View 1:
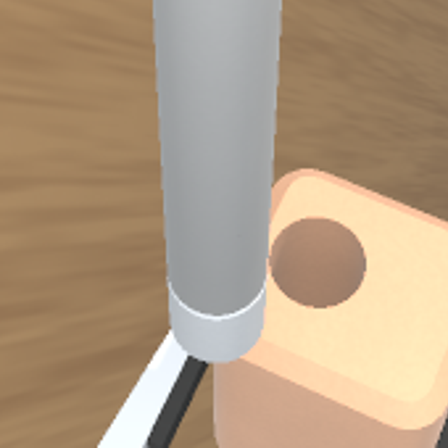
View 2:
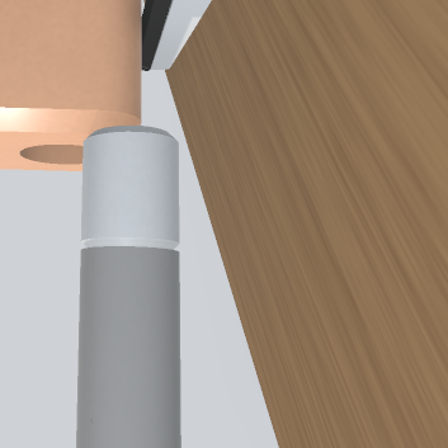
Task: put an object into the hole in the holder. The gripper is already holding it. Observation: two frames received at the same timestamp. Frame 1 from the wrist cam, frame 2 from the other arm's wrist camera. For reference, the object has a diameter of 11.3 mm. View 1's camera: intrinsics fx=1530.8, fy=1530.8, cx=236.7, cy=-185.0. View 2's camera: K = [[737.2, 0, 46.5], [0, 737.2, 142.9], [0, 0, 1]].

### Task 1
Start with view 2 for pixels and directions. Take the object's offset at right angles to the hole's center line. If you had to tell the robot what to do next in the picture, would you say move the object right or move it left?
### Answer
I'd say move it left.
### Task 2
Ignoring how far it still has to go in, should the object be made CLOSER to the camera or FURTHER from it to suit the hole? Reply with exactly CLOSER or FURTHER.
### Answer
FURTHER
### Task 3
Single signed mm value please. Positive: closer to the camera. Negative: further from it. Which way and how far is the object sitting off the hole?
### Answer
11.7
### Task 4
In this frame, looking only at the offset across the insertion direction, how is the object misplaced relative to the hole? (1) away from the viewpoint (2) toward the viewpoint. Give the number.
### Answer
2
